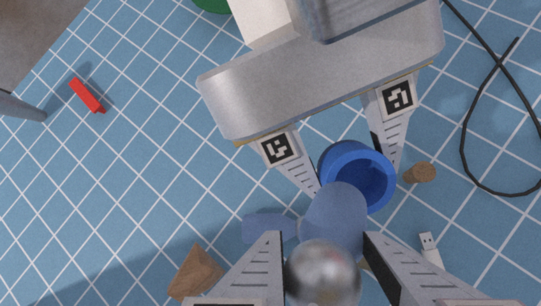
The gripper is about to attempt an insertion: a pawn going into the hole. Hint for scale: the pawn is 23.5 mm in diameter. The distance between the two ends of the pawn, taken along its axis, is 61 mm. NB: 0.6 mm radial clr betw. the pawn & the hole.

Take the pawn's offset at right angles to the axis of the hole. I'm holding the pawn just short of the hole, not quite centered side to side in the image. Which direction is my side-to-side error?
Leftward.

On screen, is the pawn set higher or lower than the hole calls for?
lower

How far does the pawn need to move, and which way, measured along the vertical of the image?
9 mm toward the top

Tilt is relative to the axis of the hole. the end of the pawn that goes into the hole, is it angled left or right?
right

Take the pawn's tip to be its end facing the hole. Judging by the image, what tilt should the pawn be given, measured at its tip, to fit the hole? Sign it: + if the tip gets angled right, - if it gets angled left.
-20°

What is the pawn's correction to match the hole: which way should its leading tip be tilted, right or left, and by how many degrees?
Left, 20 degrees
